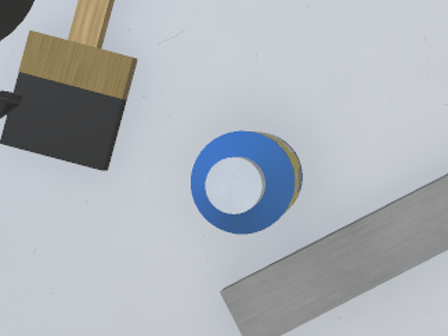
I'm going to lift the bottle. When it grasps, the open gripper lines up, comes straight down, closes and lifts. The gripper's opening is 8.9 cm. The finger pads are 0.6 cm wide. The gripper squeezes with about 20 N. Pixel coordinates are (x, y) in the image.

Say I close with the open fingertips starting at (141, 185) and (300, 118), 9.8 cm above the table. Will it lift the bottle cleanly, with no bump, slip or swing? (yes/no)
no
